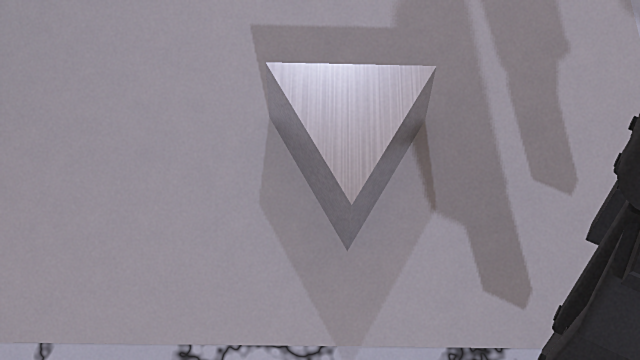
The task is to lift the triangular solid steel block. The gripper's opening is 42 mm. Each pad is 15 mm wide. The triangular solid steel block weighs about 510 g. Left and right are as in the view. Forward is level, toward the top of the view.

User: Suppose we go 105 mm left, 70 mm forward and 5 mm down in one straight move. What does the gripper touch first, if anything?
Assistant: The triangular solid steel block
